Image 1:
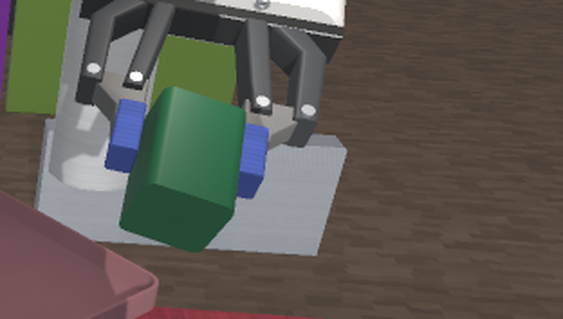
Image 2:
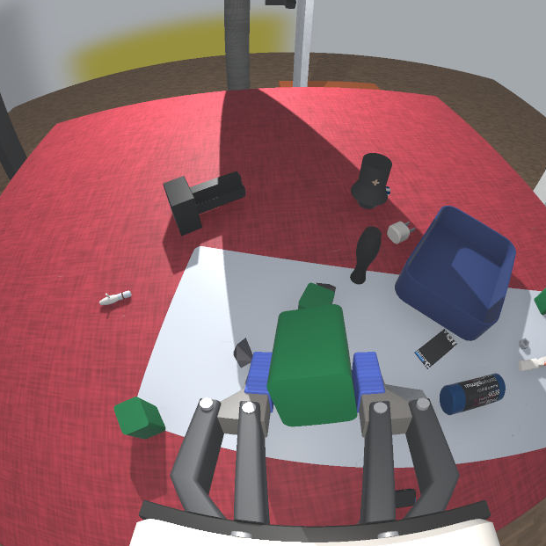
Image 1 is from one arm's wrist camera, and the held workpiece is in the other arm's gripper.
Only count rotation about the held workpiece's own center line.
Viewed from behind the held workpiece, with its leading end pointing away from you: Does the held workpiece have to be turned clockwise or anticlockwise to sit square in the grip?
Clockwise
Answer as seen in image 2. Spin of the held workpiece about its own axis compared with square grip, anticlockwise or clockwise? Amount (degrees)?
10° anticlockwise
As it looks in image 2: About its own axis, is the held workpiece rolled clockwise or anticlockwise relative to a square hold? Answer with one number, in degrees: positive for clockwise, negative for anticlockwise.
-10
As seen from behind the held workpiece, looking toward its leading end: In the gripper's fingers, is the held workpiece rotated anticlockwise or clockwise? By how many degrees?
10° anticlockwise
